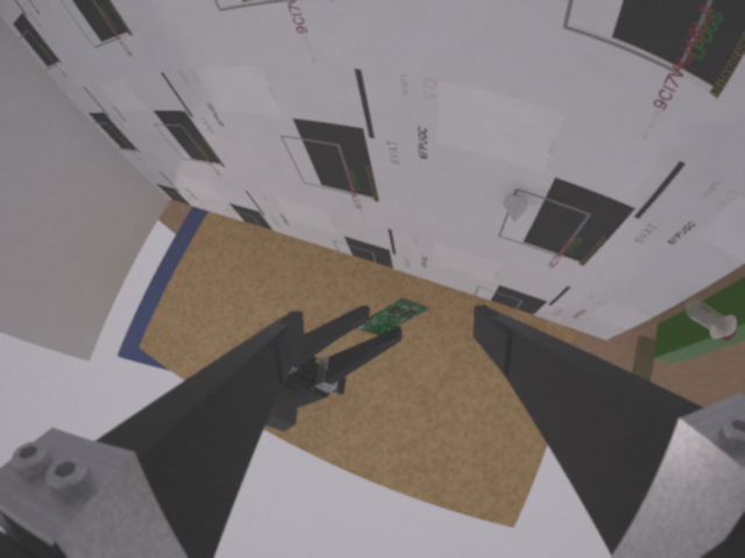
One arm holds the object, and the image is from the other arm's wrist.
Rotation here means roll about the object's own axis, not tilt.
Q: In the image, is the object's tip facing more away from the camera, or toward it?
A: toward

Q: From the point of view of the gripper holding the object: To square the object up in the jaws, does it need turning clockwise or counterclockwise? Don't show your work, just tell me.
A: counterclockwise

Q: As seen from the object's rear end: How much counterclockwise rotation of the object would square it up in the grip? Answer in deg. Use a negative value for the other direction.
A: 16
